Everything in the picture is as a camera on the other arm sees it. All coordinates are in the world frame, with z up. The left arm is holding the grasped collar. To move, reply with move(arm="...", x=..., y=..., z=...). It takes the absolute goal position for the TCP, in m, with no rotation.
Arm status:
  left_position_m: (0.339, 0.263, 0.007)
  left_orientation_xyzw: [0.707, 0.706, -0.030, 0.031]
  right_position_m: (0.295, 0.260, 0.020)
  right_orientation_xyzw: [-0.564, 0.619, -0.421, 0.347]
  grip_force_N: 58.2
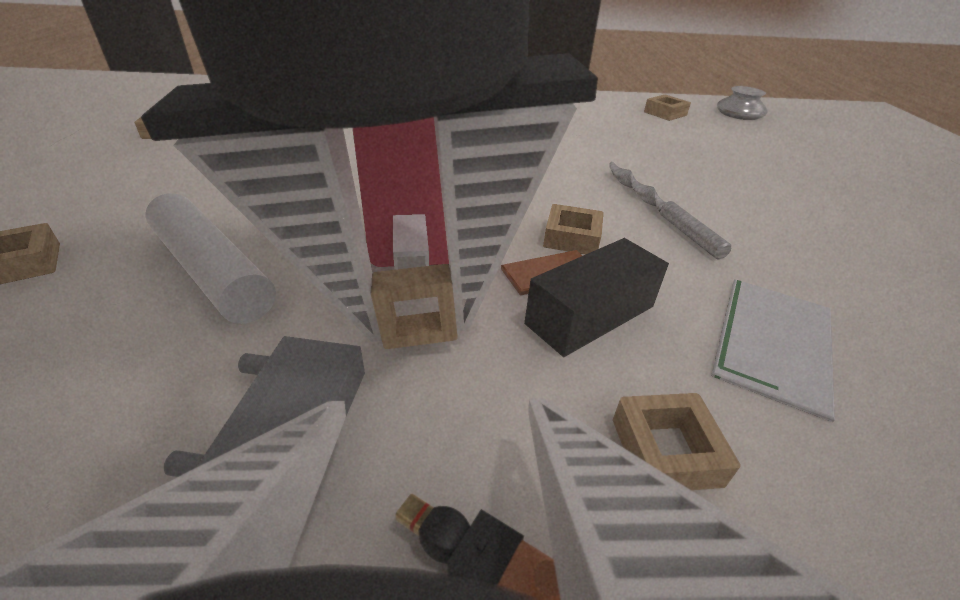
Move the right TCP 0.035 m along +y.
move(arm="right", x=0.295, y=0.295, z=0.020)
